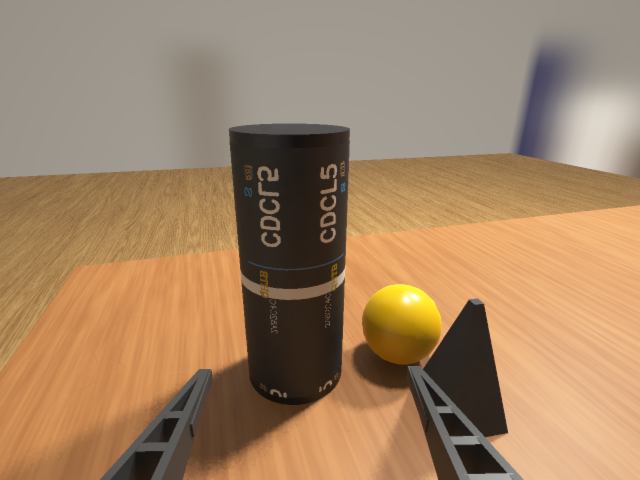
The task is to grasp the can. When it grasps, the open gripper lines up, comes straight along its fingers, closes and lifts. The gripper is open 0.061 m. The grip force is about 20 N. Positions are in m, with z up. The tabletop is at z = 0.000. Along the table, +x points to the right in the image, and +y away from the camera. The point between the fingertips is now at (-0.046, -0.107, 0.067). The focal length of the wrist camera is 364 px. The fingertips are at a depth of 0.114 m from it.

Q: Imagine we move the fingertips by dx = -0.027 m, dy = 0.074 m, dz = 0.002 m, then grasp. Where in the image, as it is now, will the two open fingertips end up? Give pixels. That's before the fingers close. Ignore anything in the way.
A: (198, 263) and (320, 262)

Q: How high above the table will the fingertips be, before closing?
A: 0.069 m

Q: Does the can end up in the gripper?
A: No
